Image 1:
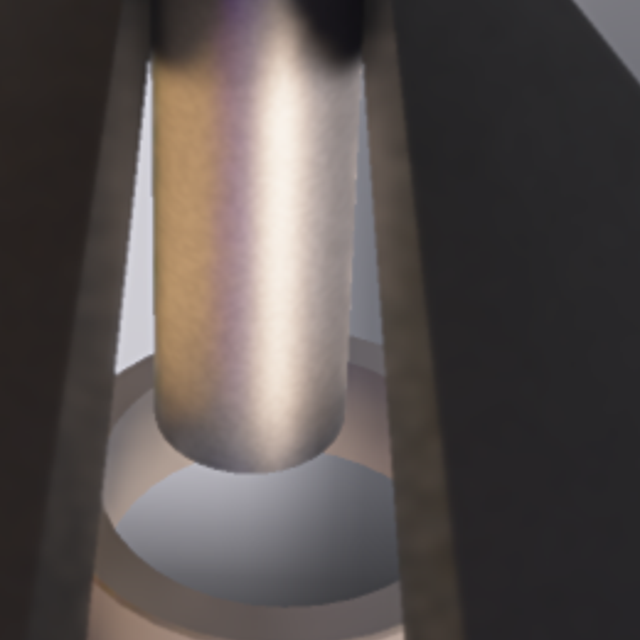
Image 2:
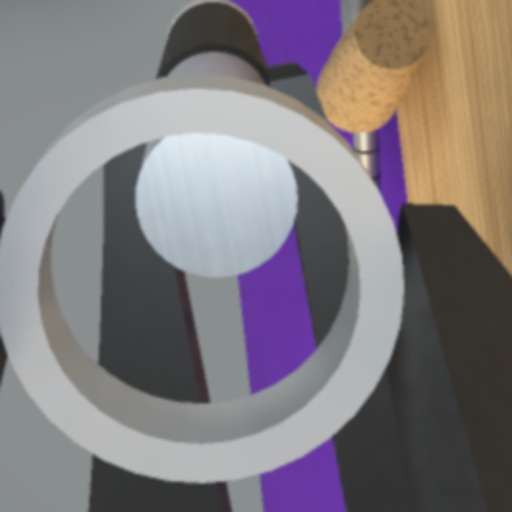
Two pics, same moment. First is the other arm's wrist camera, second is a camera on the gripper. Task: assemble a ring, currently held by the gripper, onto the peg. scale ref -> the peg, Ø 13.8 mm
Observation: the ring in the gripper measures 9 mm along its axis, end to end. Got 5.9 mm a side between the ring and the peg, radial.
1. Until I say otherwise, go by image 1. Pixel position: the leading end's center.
(283, 468)

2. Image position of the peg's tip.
(249, 408)

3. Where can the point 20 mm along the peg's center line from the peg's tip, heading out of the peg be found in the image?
(246, 616)

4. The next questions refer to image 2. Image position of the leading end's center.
(200, 263)

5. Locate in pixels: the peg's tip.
(216, 199)

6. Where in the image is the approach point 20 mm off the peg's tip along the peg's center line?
(218, 259)

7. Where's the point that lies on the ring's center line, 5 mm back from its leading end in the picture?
(199, 279)

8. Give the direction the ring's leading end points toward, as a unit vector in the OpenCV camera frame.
[0.00, -0.27, 0.96]

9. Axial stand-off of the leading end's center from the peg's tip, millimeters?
1.0 mm

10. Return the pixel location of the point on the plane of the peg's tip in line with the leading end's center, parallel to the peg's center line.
(200, 260)

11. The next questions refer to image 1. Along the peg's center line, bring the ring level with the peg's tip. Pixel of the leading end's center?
(283, 456)

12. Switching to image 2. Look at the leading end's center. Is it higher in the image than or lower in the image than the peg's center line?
Lower

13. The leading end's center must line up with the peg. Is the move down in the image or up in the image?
Up

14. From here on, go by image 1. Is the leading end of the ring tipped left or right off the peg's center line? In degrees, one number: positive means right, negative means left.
0
